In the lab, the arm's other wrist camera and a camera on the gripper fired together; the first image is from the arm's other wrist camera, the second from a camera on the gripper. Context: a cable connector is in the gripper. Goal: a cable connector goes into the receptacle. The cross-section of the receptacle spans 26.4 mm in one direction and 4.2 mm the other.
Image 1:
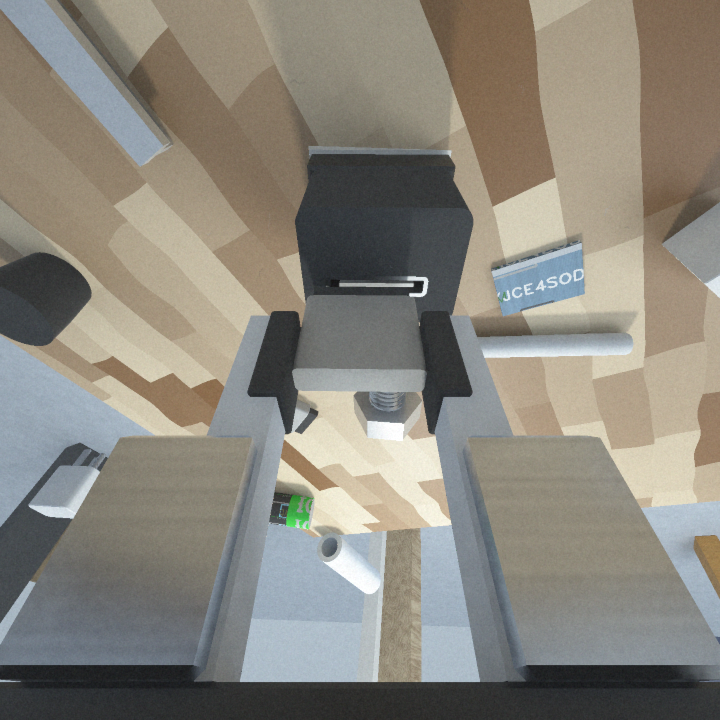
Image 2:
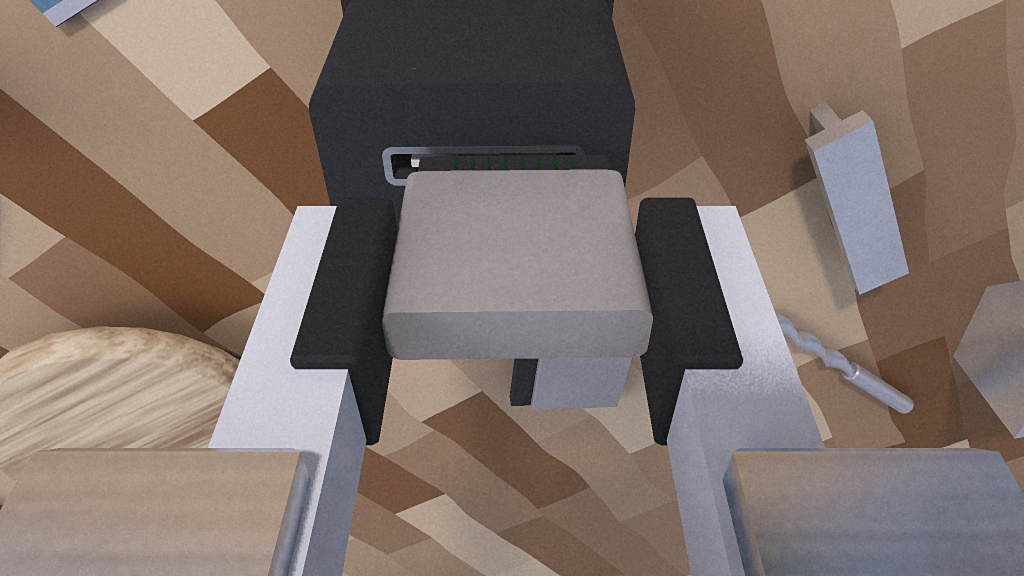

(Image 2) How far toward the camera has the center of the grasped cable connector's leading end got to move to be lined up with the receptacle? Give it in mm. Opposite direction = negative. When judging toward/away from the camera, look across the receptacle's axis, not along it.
-1.1

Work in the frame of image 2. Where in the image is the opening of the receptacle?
(484, 165)

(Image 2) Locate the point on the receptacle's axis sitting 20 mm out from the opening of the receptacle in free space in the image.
(481, 257)

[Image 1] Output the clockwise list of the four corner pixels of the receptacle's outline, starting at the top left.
(329, 279), (424, 280), (422, 293), (330, 292)

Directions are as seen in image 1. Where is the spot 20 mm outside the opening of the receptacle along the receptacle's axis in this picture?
(378, 331)

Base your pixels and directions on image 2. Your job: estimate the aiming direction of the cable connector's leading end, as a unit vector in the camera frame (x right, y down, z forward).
[-0.01, -0.68, 0.73]

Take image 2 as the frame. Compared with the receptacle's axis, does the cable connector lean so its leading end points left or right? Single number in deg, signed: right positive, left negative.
+0.1

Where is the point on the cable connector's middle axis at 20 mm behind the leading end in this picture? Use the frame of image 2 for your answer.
(516, 258)

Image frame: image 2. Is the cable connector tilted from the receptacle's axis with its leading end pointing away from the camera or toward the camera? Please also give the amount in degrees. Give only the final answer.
1.0° away

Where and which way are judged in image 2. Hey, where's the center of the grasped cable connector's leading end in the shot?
(514, 166)

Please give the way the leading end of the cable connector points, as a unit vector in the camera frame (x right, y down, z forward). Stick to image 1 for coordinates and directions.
[0.01, -0.71, 0.70]

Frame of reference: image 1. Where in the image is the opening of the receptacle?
(376, 286)

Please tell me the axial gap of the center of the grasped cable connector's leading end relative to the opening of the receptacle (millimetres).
1.8

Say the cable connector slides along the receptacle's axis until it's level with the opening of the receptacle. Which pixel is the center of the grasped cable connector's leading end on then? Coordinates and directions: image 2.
(513, 159)

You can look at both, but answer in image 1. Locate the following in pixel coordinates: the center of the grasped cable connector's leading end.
(361, 292)

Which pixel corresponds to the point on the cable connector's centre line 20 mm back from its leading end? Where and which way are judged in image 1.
(360, 340)

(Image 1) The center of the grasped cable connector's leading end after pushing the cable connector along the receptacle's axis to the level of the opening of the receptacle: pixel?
(361, 289)
